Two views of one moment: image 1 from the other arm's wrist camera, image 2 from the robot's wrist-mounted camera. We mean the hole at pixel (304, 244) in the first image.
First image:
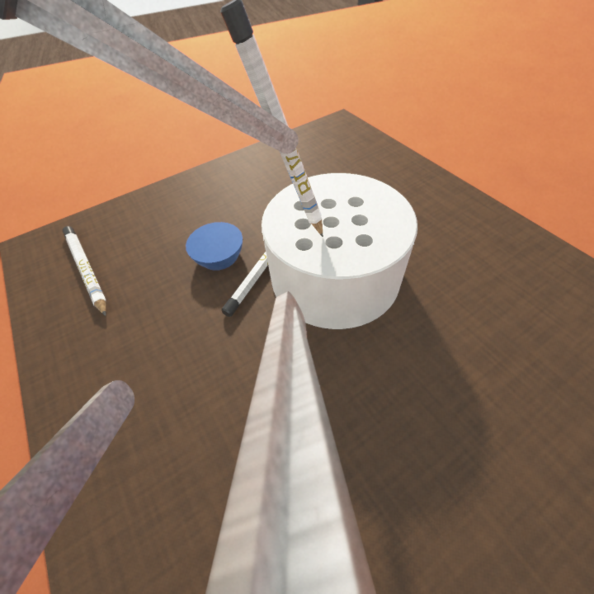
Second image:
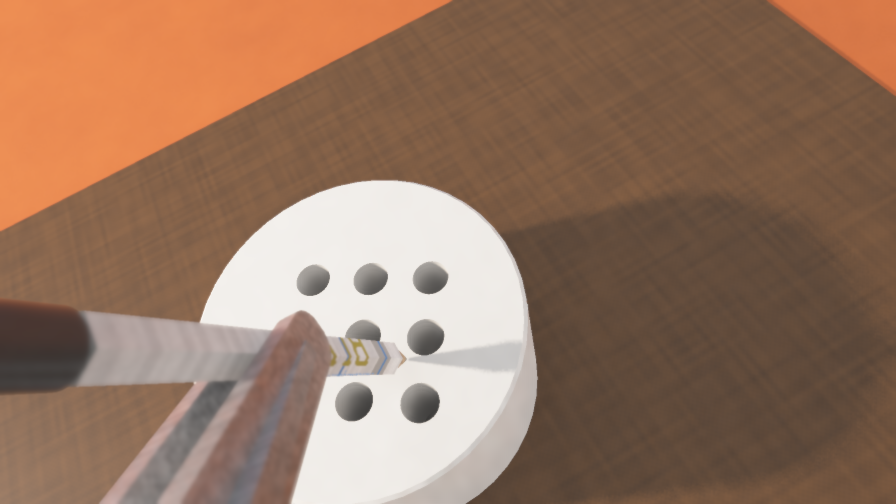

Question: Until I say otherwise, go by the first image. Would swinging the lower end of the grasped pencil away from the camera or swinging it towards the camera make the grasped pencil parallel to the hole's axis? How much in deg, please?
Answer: Away, 5°
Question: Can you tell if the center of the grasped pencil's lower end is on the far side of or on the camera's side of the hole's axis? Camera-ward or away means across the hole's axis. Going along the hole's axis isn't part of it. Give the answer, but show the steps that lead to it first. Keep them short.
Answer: The first image: lower end at (322, 236), hole at (304, 244)
The second image: lower end at (405, 359), hole at (419, 402)
Let g be the gap along the axis, d the offset away from the first image's camera, and s the offset to the right in the first image
s ≈ 11.5 mm
In the first image it looks 4.1 mm out along the axis: 0.7 g + 0.71 d - 0.03 s = 4.1
In the second image it looks 4.9 mm across the axis (right is positive): -0.66 d + 0.75 s = 4.9
Solving: g = 0.6 mm, d = 5.6 mm
So: Far side
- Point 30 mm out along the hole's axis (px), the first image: (302, 204)
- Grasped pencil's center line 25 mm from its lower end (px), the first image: (309, 203)
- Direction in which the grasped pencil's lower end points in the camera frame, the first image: [0.35, 0.61, 0.71]
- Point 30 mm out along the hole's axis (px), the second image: (390, 369)
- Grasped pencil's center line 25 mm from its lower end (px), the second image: (368, 357)
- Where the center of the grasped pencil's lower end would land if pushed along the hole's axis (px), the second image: (405, 359)
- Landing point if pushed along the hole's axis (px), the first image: (322, 237)
